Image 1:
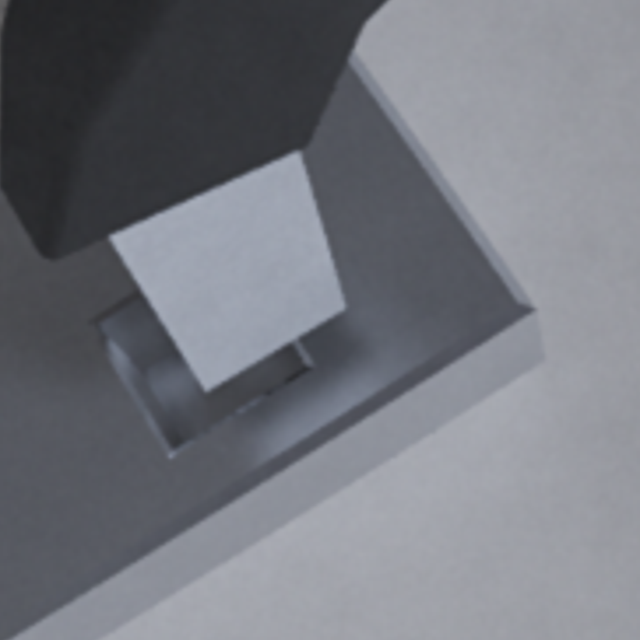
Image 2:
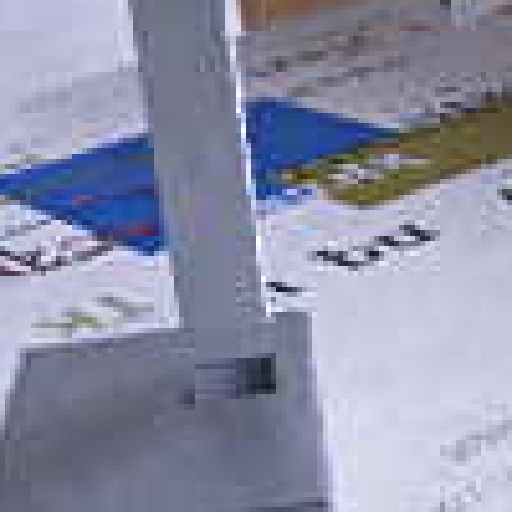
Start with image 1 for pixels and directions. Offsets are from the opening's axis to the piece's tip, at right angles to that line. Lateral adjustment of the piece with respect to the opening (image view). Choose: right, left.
Left

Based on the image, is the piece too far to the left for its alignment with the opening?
No

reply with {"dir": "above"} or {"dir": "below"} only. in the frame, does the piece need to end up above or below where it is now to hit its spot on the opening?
{"dir": "below"}

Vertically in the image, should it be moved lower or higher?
Lower

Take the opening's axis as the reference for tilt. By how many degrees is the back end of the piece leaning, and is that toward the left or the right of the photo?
3°, toward the right.

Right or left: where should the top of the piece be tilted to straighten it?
left
